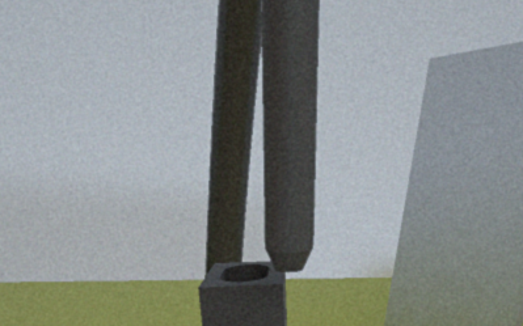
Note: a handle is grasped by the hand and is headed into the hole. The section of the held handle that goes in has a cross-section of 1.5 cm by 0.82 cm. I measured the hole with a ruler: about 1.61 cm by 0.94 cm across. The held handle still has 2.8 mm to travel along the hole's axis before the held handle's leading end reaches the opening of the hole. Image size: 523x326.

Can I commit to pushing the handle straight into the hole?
No. Tilt the handle's back end 2° to the left and 2° further from the camera, pivoting on its leading end. Roll it 3° anticlockwise, as seen from its back end. Shift the handle 8.4 mm to the left and 10.6 mm further from the camera. Then slide it straight in.
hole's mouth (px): [245, 272]
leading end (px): [289, 266]
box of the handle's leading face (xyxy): [275, 260, 304, 272]
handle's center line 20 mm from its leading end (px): [290, 143]
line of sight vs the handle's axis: 77°
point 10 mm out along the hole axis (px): [241, 220]
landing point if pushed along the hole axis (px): [290, 282]
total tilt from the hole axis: 3°
